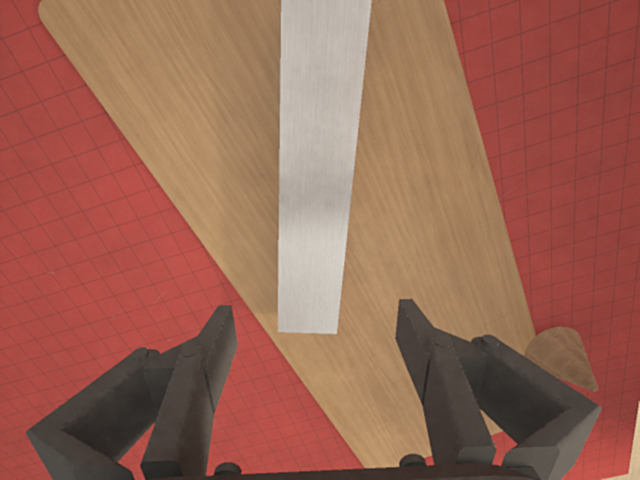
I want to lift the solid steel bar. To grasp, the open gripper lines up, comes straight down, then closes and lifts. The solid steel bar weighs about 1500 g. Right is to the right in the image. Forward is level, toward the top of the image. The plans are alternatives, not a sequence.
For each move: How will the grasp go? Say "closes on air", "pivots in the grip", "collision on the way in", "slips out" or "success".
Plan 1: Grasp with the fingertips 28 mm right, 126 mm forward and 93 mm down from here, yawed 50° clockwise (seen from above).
slips out
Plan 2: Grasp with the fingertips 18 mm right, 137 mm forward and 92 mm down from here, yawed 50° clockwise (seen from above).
slips out
